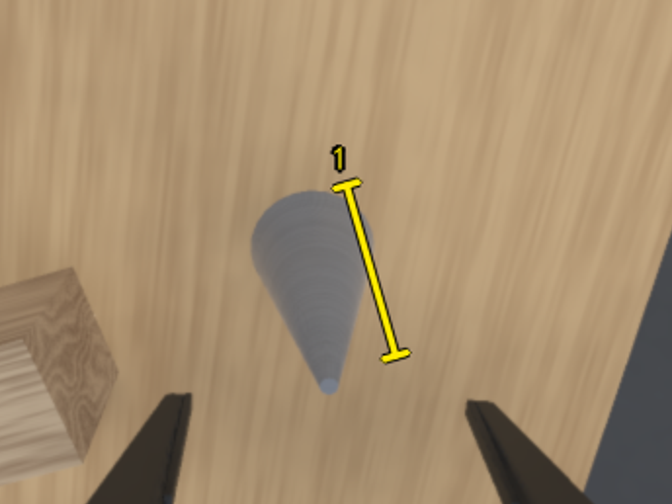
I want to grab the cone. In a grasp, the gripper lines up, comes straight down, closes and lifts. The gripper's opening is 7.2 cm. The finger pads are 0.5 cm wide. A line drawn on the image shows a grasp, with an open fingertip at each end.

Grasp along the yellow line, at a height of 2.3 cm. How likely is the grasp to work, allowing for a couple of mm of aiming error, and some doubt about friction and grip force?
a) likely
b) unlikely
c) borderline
b
